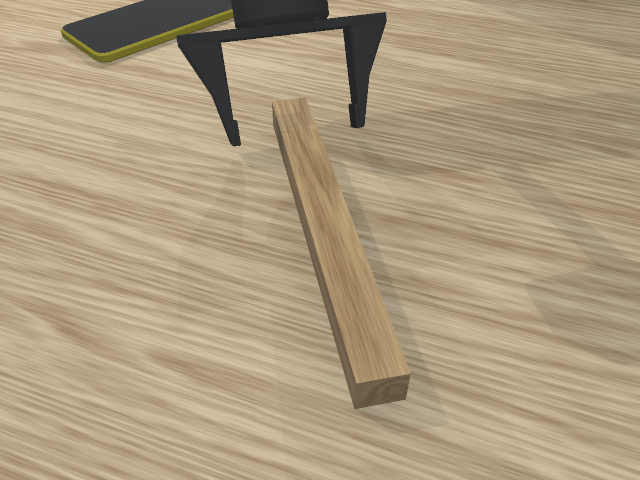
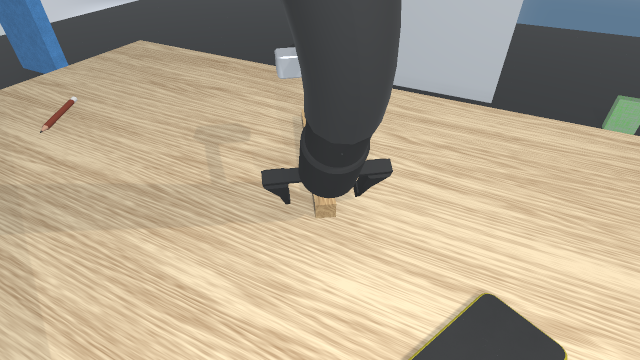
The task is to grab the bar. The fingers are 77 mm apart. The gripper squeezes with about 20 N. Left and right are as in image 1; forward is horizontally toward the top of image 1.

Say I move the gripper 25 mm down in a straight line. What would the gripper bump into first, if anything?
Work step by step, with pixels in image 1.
Path of the gripper's tip: [298, 136] to [298, 167]
Height above the table: 9 mm to -16 mm
After 6 mm, a finger hits the table at [237, 151].
Answer: The table
